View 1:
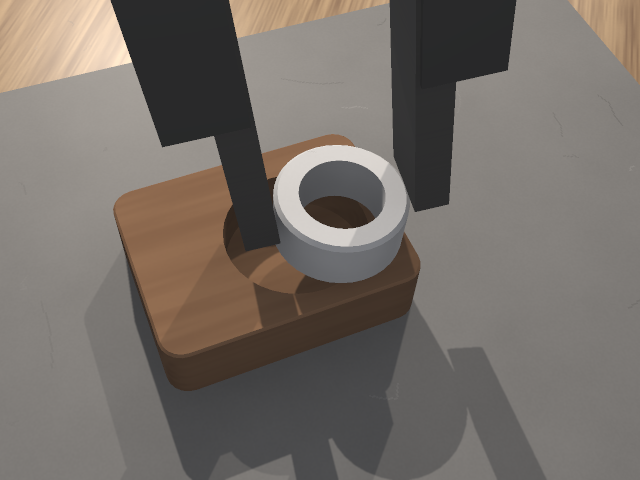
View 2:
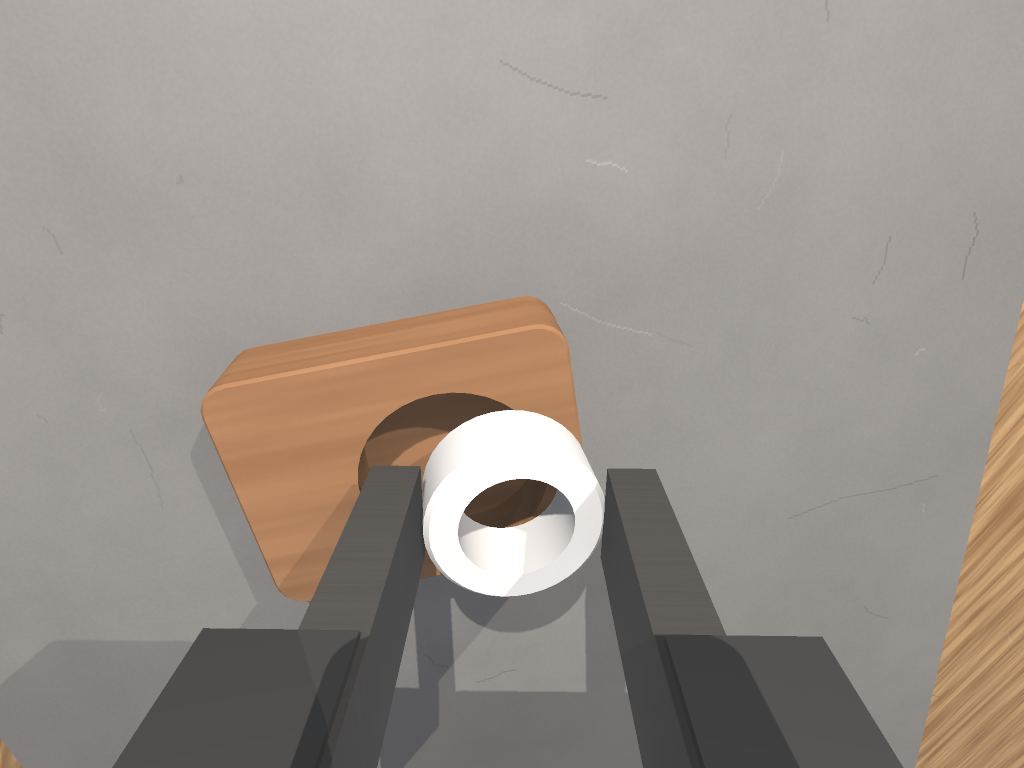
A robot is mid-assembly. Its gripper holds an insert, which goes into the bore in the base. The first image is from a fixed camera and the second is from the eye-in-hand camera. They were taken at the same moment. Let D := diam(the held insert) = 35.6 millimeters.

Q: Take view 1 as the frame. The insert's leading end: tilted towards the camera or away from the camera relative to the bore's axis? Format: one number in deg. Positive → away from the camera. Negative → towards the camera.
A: -1
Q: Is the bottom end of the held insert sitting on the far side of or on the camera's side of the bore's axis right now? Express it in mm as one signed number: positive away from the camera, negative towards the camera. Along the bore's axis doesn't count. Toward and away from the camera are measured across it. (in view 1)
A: 1.2
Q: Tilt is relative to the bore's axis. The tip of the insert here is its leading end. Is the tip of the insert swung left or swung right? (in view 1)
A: It's swung left.
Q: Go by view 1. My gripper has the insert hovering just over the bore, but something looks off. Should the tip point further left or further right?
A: Further right.
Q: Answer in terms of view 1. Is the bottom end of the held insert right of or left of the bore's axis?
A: Right
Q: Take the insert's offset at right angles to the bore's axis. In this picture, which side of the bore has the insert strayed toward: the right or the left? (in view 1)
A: It has strayed toward the right.
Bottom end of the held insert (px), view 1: [337, 228]
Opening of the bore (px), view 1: [296, 231]
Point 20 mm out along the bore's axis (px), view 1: [297, 184]
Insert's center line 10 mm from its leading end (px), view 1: [340, 205]
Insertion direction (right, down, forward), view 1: [-0.03, 0.58, 0.82]
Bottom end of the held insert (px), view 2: [506, 484]
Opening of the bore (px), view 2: [454, 478]
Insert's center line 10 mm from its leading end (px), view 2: [513, 513]
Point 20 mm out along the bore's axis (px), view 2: [456, 539]
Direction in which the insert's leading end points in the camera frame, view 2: [-0.14, -0.41, 0.90]
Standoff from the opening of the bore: 0.8 mm
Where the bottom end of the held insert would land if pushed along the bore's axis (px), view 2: [506, 482]
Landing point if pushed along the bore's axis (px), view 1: [337, 229]
